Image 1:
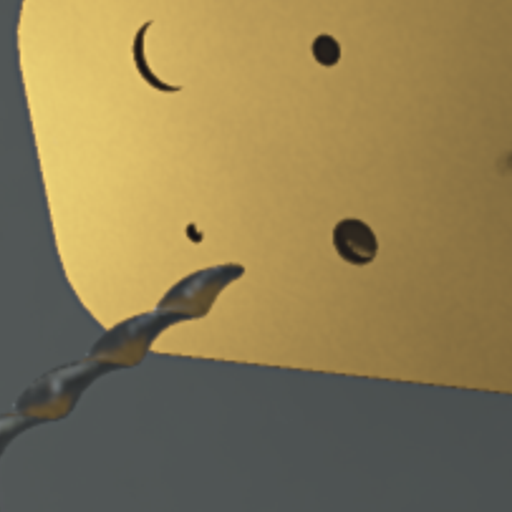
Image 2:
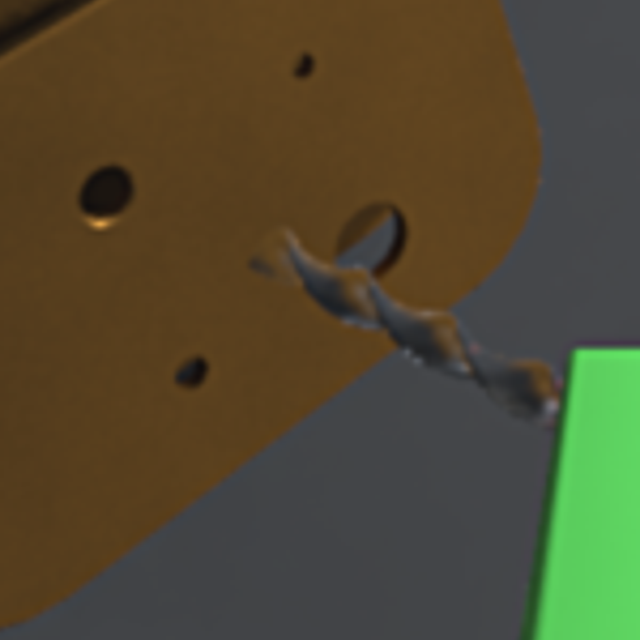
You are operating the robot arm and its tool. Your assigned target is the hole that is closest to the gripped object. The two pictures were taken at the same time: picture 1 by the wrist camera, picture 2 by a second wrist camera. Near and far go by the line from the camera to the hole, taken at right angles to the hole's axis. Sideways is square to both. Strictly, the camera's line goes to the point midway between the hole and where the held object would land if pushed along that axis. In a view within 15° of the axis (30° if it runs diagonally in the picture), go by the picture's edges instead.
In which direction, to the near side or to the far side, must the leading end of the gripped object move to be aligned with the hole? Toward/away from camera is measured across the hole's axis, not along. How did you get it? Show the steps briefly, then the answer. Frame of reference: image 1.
Image 1: leading end at [228, 272], hole at [354, 241]
Image 2: leading end at [268, 248], hole at [107, 195]
Let g be the gap along the axis, d the offset away from image 1's camera, and s the offset downward in image 1
s ≈ -4.2 mm
In image 1 it looks 11.4 mm out along the axis: 0.6 g + 0.8 d + 0.02 s = 11.4
In image 2 it looks -3.3 mm across the axis (down is positive): -1.0 d + 0.08 s = -3.3
Solving: g = 15.2 mm, d = 3.0 mm
Answer: near side

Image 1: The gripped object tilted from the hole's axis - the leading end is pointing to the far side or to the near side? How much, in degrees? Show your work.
If it were straight, the gripped object would be seen about 41° from end-on
It's seen about 44° from end-on
Its rear end leans 44 - 41 = 3° to the far side, so its leading end points to the near side
Answer: near side, 3°

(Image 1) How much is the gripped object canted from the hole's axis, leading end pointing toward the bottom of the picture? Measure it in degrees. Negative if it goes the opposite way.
-2
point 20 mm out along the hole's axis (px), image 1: [244, 315]
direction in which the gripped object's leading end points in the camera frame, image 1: [0.66, -0.39, 0.64]
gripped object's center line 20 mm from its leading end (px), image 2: [425, 333]
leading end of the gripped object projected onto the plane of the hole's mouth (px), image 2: [164, 183]
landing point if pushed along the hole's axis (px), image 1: [311, 220]
